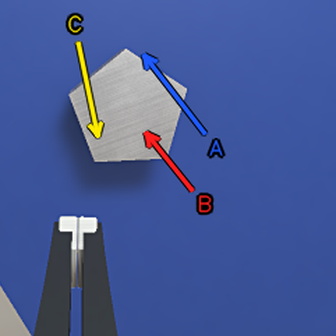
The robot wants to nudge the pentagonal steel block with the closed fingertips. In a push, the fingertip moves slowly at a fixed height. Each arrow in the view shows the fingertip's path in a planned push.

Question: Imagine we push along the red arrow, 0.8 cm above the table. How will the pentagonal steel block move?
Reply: It slides along with almost no turn.
